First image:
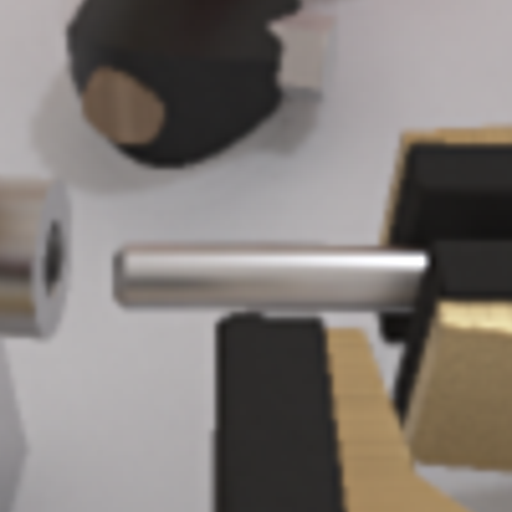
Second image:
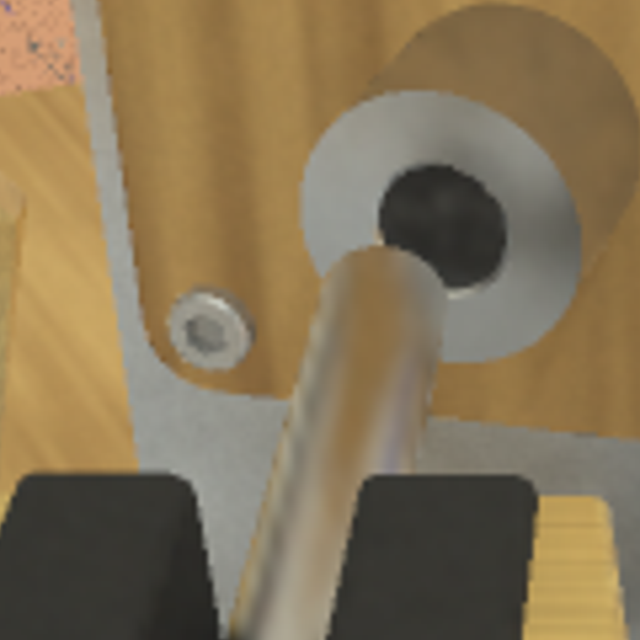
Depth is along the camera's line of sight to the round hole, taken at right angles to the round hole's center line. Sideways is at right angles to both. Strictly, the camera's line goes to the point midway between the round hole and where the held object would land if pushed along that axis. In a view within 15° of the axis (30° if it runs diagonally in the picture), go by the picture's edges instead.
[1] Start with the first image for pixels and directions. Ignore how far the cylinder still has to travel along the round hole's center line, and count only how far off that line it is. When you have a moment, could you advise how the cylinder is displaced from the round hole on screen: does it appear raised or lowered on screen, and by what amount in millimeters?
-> Lowered, 1.3 mm
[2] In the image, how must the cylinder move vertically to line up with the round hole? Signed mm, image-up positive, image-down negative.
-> +1.3 mm
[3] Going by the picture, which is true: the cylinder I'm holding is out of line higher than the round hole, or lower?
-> lower
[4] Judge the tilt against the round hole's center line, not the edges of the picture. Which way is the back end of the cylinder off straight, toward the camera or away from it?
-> Away from the camera, by 11.8°.
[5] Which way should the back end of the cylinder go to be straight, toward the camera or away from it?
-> Toward the camera, by 11.8°.
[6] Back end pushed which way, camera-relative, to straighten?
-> Toward the camera.
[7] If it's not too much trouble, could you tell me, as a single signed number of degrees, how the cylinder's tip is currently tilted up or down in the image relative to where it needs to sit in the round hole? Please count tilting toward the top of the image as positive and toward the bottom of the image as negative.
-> -4.3°
